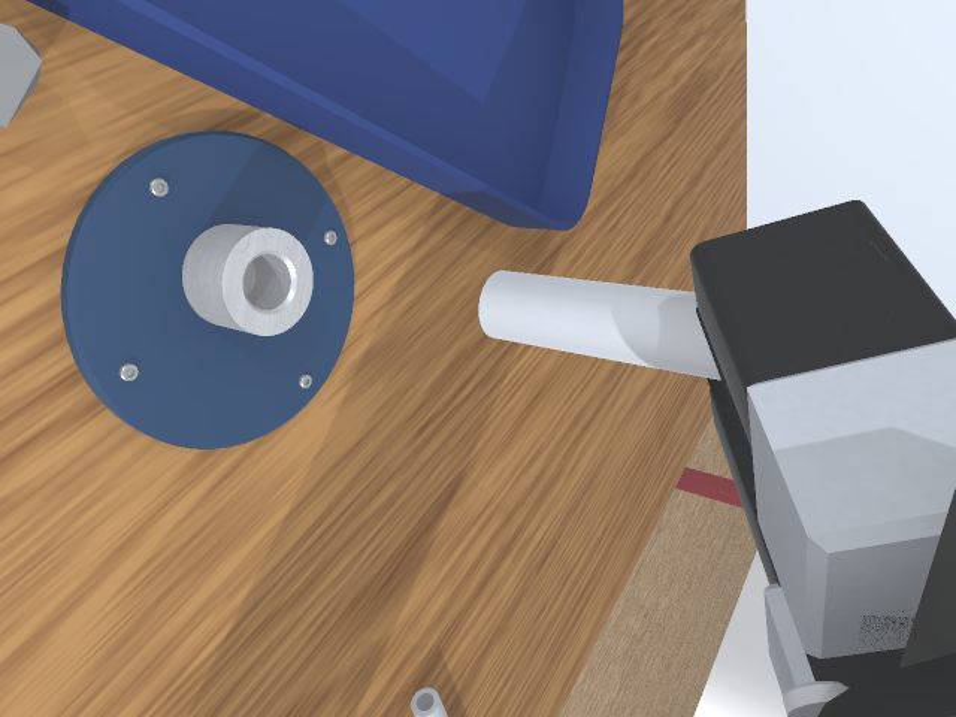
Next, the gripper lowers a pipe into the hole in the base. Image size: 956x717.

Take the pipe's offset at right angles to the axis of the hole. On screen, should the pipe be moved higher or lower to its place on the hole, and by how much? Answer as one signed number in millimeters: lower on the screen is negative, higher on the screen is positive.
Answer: -3.4 mm

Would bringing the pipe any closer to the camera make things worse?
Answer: Yes

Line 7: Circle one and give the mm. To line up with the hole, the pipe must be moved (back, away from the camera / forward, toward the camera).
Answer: Back, away from the camera, 1.3 mm
